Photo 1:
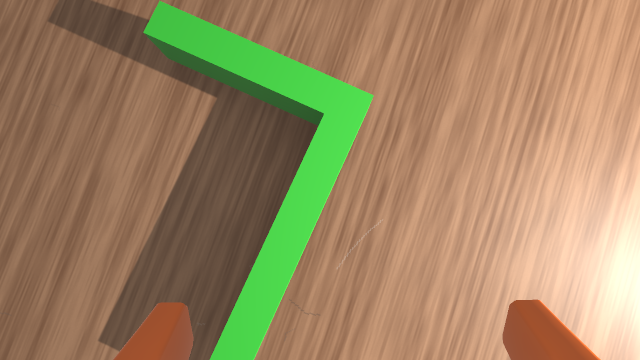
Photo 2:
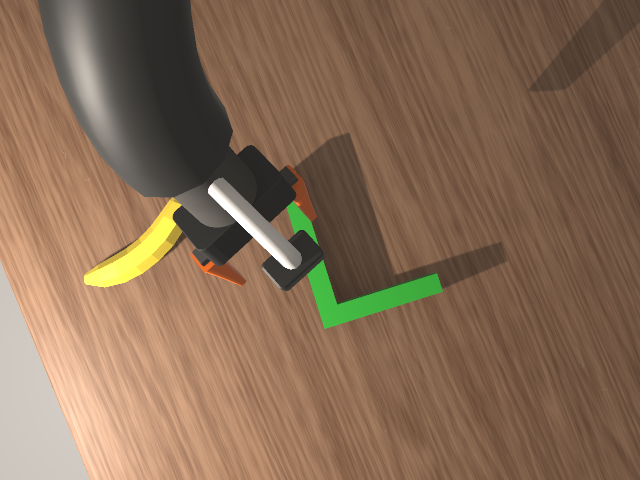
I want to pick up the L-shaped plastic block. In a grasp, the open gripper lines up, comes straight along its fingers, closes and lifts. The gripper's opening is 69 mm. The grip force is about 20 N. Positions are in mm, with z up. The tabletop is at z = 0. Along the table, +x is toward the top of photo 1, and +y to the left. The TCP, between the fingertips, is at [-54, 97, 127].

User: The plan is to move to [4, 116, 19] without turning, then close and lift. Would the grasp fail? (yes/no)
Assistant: no

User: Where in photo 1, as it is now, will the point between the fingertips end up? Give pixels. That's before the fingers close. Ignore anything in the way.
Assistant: [295, 146]

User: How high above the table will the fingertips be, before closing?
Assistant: 19 mm
